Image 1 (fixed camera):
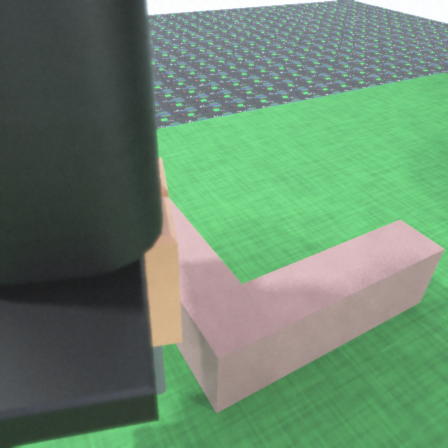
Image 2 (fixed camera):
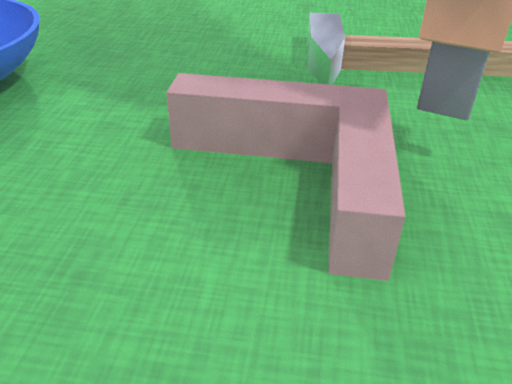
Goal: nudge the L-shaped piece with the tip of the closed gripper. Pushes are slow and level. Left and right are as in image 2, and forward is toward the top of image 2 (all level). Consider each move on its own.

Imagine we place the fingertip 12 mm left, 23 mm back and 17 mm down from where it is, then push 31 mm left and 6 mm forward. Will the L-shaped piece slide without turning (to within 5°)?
Yes

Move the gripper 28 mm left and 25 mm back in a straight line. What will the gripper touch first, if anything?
The L-shaped piece

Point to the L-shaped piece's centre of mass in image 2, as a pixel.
(308, 144)

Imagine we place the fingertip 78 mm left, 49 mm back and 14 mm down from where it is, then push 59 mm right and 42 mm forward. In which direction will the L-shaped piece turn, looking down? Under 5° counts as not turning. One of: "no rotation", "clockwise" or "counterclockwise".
counterclockwise

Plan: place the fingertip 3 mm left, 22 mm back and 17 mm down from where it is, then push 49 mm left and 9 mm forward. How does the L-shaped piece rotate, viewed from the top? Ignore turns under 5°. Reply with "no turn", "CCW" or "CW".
no turn

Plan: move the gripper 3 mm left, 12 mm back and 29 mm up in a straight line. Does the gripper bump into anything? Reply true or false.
false

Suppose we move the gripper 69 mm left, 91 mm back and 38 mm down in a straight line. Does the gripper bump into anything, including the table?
Yes
